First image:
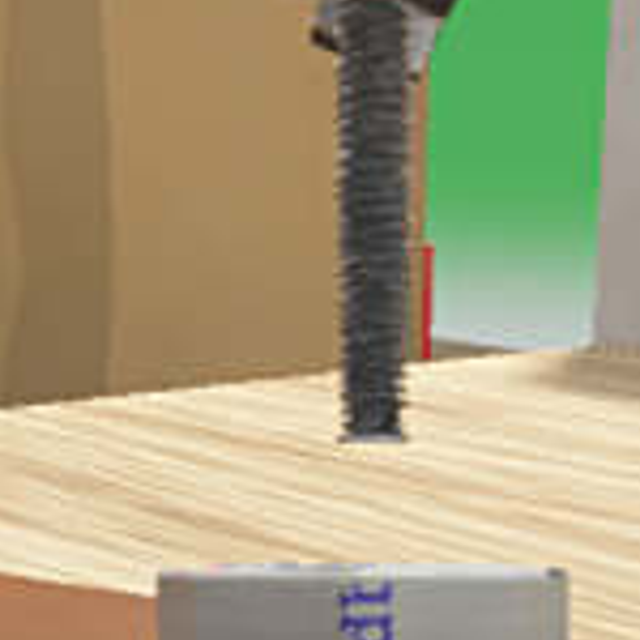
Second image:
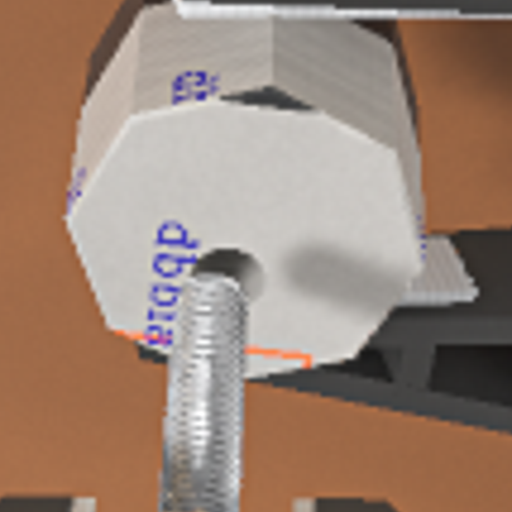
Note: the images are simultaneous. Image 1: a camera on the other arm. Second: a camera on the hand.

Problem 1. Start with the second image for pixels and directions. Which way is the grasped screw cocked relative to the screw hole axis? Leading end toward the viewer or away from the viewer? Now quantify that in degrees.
away, 1°
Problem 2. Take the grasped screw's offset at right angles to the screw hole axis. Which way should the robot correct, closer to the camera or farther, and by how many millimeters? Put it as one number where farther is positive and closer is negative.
+4.5 mm
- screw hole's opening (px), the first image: [314, 568]
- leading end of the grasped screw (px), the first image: [373, 443]
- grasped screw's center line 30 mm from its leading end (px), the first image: [375, 28]
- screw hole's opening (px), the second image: [227, 279]
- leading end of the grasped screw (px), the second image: [212, 301]
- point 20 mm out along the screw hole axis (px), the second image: [219, 430]
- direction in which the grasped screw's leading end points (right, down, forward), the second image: [-0.02, -0.70, 0.72]
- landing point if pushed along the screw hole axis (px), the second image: [216, 234]
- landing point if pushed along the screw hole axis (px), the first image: [374, 567]
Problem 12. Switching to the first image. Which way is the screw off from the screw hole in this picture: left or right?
right
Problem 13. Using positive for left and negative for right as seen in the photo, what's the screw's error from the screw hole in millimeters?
-4.5 mm
